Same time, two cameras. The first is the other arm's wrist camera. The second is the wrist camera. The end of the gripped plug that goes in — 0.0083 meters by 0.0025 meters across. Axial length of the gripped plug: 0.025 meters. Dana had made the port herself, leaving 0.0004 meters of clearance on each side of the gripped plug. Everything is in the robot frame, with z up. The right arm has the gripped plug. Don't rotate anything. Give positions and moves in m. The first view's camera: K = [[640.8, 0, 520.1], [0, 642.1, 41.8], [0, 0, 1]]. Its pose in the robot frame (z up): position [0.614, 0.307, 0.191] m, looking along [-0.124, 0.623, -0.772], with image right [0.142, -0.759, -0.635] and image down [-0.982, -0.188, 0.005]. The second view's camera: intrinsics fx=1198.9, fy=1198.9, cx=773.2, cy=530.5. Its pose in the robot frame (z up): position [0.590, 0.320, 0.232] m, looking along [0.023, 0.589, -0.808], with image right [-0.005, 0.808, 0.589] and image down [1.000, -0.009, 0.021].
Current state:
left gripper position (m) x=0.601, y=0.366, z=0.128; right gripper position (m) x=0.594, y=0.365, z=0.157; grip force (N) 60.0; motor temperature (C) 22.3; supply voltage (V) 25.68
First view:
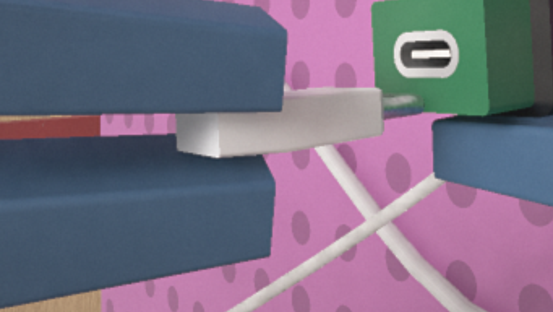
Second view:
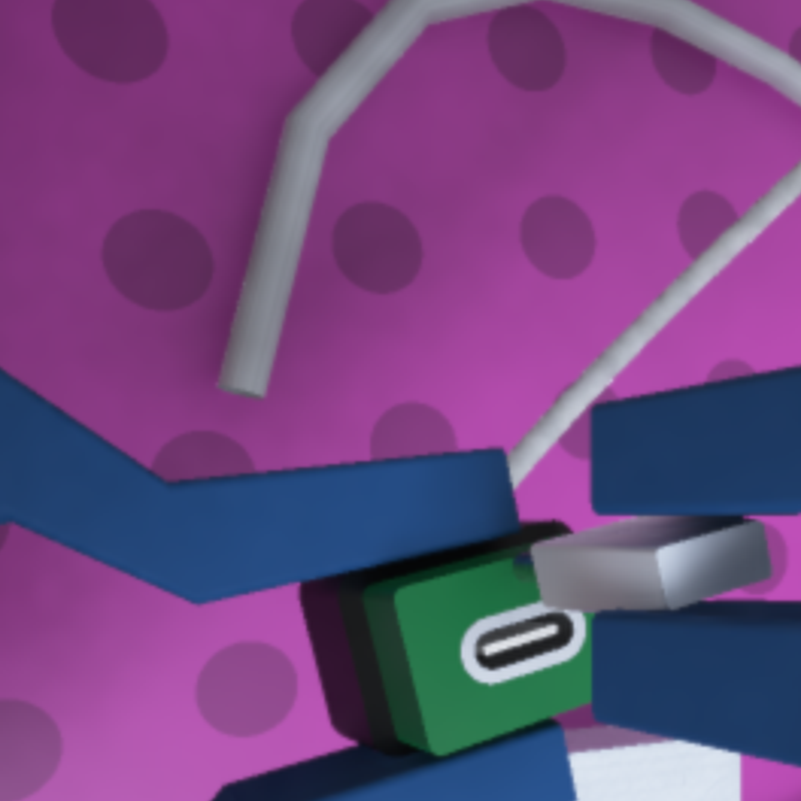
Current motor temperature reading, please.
22.3 C

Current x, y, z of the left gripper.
x=0.601, y=0.366, z=0.128

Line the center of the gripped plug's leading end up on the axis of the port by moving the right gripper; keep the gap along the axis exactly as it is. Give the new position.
x=0.601, y=0.362, z=0.157
